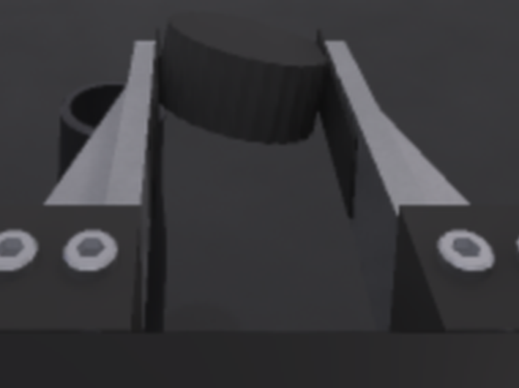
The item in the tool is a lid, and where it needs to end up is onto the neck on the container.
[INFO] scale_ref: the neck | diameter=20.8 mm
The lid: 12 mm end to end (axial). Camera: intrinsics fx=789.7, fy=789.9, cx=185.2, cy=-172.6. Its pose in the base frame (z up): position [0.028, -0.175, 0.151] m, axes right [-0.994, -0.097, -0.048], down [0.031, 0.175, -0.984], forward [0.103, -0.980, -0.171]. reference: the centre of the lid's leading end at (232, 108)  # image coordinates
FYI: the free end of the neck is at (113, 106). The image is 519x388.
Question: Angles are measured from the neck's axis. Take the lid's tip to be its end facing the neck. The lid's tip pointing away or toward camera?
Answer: toward
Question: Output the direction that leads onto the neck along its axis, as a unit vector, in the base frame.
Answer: [0.10, 0.00, -0.99]
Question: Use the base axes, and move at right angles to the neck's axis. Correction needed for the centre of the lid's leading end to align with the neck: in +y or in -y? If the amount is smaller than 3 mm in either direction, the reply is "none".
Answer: -y
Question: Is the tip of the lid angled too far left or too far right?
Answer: Too far left
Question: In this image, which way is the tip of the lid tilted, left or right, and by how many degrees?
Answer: Left, 9 degrees
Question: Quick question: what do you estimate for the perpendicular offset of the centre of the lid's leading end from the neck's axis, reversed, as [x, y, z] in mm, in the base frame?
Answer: [23.6, -20.1, 2.4]
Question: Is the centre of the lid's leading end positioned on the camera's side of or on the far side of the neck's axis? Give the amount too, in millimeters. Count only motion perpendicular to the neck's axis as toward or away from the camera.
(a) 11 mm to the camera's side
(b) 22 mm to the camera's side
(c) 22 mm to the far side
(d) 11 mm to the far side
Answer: b
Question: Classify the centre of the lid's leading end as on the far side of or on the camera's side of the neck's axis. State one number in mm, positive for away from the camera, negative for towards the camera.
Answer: -22
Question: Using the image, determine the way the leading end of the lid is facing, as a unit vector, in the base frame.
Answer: [0.24, 0.19, -0.95]
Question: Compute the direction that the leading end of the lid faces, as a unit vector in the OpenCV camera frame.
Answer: [-0.21, 0.98, 0.00]
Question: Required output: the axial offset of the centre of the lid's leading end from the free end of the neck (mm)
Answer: 14 mm
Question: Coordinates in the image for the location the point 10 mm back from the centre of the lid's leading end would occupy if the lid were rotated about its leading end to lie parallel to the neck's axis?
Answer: (236, 52)
